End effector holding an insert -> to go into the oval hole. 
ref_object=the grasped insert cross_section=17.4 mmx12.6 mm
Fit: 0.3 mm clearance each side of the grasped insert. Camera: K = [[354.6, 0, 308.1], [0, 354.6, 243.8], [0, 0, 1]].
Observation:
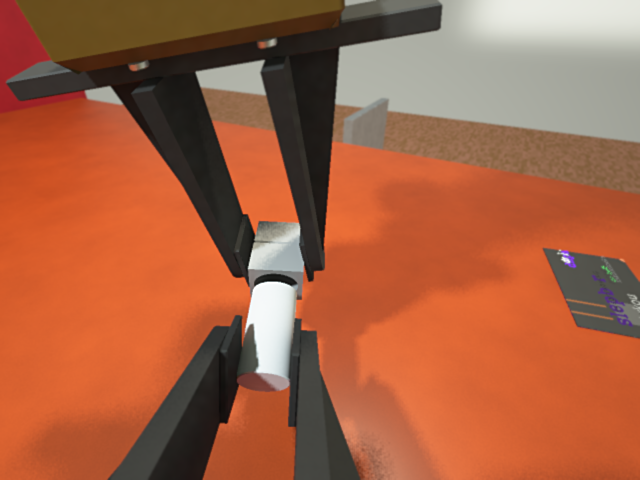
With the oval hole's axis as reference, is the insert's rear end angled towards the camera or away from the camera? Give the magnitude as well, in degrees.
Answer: 0°
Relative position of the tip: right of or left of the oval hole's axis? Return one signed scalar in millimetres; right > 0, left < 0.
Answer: 0.0
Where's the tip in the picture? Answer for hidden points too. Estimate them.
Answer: [275, 292]
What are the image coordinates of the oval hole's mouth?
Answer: [276, 285]
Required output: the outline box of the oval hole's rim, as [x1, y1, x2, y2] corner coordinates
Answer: [254, 273, 297, 295]
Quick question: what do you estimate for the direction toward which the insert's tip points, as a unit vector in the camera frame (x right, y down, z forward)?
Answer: [0.03, -0.65, 0.76]
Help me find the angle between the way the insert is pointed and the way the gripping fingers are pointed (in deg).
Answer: 26°
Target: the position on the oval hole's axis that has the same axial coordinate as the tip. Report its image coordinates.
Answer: [275, 292]
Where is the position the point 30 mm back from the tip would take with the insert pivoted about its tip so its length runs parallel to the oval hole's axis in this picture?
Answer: [266, 360]
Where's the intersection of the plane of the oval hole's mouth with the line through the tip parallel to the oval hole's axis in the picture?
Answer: [276, 285]
